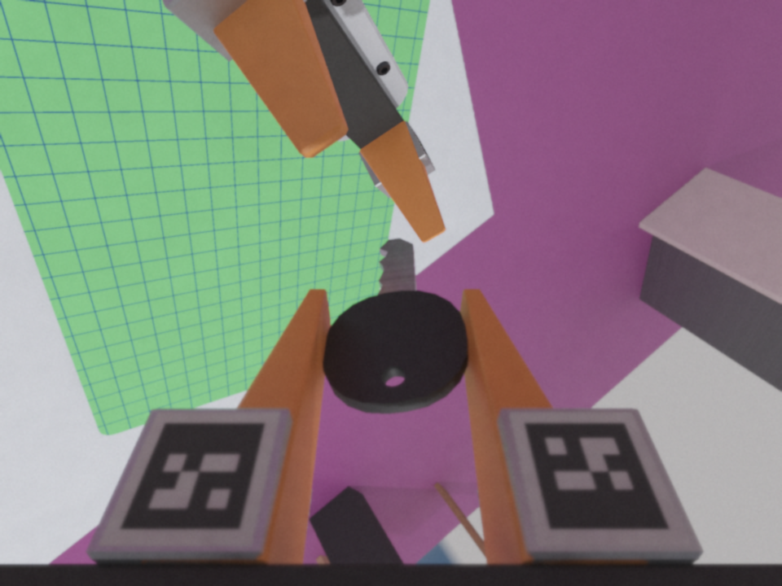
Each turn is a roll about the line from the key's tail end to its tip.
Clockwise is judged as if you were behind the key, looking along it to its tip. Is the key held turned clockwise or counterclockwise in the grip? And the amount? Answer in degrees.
10° counterclockwise
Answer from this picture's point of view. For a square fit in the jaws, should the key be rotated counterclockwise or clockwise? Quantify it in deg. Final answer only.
10° clockwise
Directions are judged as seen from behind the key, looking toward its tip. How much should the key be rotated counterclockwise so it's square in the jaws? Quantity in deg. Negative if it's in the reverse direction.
-10
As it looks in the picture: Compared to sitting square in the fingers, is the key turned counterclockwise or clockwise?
counterclockwise
